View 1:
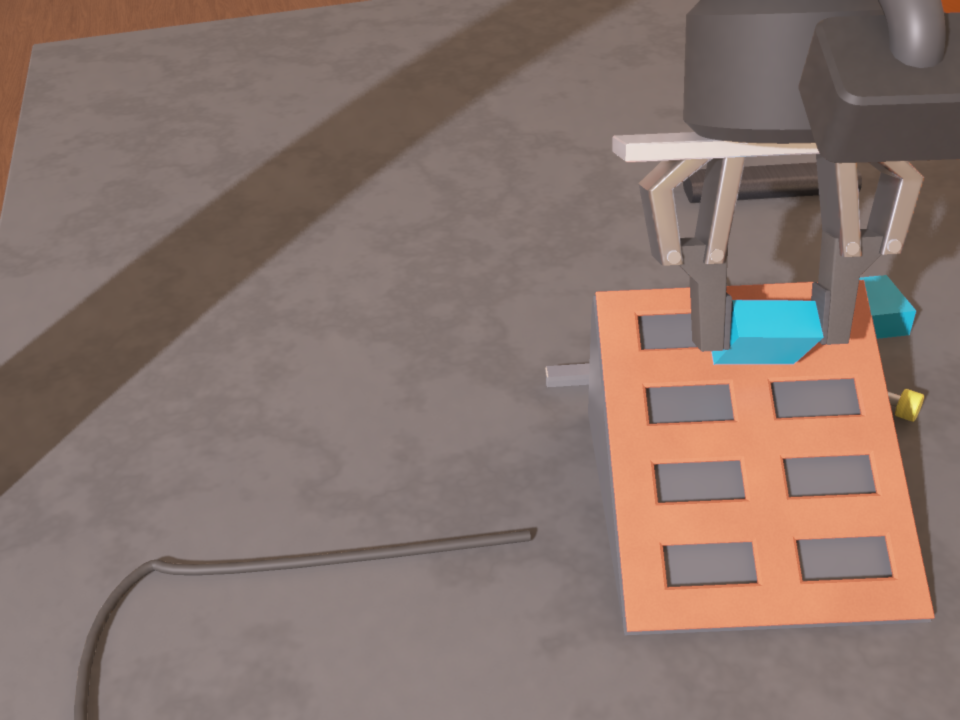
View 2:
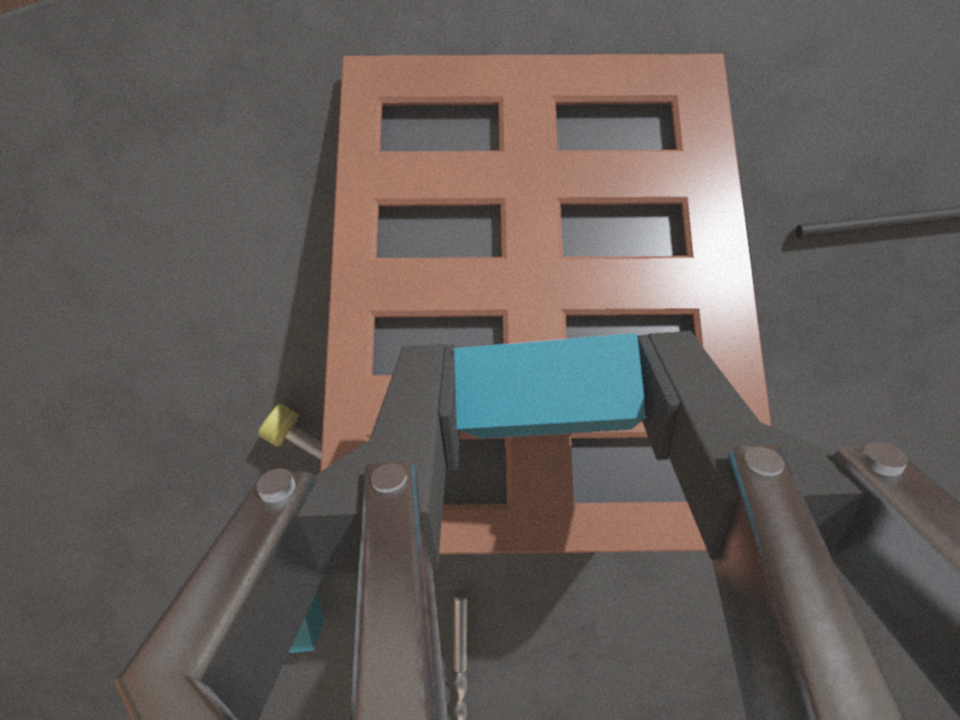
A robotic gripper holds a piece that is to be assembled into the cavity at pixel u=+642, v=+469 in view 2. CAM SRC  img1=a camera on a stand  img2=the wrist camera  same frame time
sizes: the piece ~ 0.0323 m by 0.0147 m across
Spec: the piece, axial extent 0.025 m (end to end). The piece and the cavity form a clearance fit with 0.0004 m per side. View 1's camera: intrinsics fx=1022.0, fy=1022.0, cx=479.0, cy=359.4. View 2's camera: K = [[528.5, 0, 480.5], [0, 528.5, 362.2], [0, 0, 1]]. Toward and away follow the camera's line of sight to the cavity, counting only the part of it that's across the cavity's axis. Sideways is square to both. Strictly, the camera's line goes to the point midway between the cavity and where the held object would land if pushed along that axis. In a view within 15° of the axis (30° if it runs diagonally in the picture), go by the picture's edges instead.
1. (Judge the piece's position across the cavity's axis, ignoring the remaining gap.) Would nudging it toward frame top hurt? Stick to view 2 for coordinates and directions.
Yes
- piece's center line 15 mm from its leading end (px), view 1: (766, 330)
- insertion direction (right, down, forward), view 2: [-0.01, 0.22, 0.98]
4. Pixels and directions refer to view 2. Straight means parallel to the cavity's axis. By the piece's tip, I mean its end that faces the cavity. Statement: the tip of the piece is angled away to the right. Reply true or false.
true
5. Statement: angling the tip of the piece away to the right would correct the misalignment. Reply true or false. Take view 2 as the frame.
false
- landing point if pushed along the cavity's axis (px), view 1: (743, 360)
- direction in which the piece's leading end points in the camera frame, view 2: [0.18, 0.20, 0.96]
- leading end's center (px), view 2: (552, 400)
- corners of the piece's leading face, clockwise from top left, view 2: (478, 373), (624, 362), (631, 430), (481, 438)
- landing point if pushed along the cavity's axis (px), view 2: (544, 408)
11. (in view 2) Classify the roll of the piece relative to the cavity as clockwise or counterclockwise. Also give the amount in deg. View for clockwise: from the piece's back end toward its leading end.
counterclockwise, 2 deg
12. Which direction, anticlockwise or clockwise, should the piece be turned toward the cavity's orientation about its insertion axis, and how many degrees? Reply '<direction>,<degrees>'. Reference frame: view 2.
clockwise,2
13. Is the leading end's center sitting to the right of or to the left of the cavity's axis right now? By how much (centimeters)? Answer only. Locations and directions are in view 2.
left, 2.3 cm
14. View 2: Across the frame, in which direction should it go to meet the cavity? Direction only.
right
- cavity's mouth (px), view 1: (680, 329)
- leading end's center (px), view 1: (750, 347)
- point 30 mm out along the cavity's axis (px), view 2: (692, 466)
